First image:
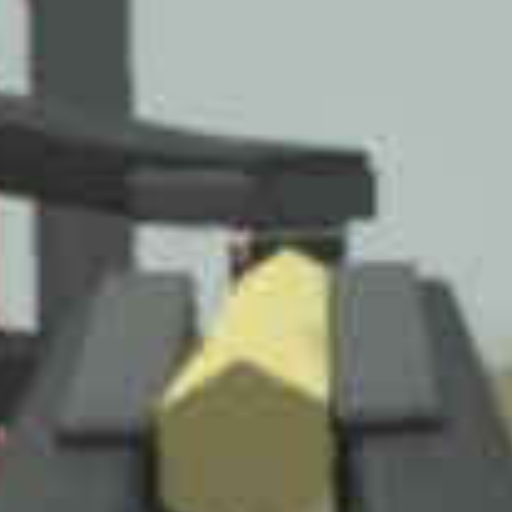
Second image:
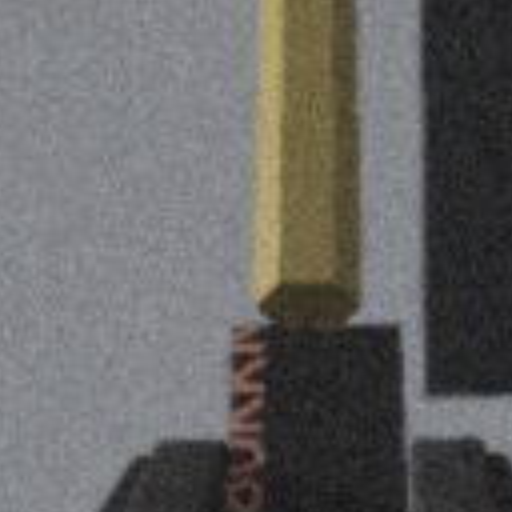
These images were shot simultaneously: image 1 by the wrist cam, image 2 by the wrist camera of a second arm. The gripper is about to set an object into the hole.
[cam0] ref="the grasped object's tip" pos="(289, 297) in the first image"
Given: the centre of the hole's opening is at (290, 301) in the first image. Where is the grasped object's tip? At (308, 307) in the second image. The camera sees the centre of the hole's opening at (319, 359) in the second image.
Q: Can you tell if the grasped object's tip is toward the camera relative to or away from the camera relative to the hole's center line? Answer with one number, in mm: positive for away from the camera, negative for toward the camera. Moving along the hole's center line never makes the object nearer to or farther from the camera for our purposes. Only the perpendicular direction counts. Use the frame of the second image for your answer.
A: 0
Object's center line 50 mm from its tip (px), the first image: (272, 357)
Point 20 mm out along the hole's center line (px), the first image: (285, 320)
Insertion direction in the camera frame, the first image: [-0.01, -0.06, 1.00]
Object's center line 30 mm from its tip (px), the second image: (309, 58)
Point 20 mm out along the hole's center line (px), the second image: (318, 180)
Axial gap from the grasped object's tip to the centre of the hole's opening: 6 mm
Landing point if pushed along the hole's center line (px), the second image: (308, 359)
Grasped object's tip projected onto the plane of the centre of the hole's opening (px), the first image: (290, 292)

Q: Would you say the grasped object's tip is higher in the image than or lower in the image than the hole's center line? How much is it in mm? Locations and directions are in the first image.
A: Higher, 1 mm

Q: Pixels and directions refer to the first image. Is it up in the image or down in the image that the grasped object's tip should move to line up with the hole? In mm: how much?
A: Down, 1 mm
